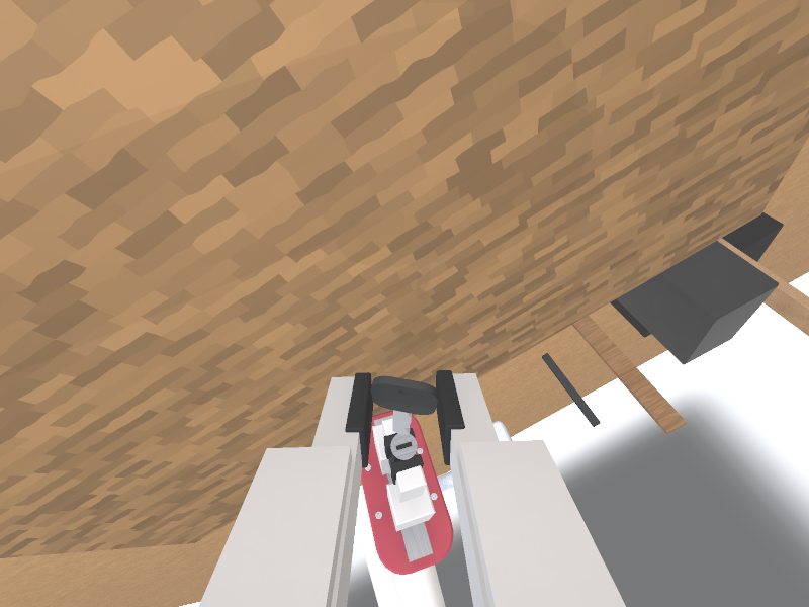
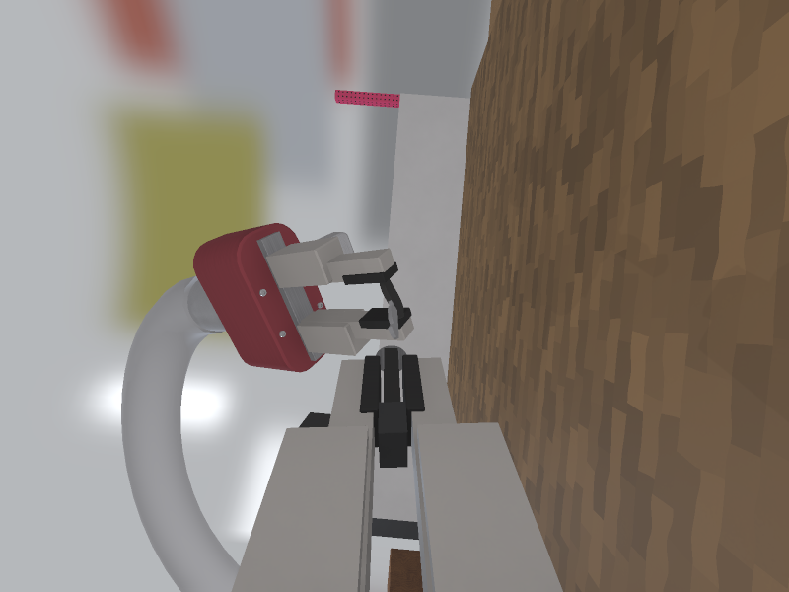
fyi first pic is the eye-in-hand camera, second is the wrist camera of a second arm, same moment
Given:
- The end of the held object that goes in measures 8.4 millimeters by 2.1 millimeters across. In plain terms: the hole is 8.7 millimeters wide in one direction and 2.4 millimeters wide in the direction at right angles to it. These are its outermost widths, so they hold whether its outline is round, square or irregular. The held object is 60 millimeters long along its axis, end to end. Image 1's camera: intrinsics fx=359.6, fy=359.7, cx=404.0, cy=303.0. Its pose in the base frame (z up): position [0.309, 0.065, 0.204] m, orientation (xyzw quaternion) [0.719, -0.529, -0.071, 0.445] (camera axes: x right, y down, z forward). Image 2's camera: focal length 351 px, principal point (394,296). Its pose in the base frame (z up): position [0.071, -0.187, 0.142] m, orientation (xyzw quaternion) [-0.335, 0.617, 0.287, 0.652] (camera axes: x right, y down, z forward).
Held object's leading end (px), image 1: (401,432)
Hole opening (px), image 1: (404,446)
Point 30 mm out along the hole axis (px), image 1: (405,429)
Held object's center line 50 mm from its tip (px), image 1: (404,393)
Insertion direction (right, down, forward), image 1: [-0.03, 0.59, 0.81]
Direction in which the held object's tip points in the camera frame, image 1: [-0.03, 0.59, 0.81]
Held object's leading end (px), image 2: (393,335)
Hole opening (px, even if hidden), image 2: (391,359)
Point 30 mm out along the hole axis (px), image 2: (390,325)
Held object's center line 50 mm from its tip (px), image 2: (392,293)
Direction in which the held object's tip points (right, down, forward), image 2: [0.02, 0.42, -0.91]
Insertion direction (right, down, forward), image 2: [0.02, 0.42, -0.91]
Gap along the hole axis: 22 mm
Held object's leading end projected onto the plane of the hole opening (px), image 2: (394,362)
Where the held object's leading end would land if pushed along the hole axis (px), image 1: (400,444)

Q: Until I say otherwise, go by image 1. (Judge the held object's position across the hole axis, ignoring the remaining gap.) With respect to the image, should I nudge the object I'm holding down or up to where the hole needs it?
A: down

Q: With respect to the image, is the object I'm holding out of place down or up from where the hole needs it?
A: up

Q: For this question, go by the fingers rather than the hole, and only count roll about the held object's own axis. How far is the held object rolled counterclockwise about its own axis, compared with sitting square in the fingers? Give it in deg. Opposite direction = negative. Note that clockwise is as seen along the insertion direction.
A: -12

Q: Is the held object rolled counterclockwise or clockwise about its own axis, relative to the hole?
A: Clockwise

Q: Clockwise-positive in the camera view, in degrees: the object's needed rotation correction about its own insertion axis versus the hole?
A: -27°

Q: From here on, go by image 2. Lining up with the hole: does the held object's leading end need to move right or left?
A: Left

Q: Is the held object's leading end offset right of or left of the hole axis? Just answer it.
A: Right
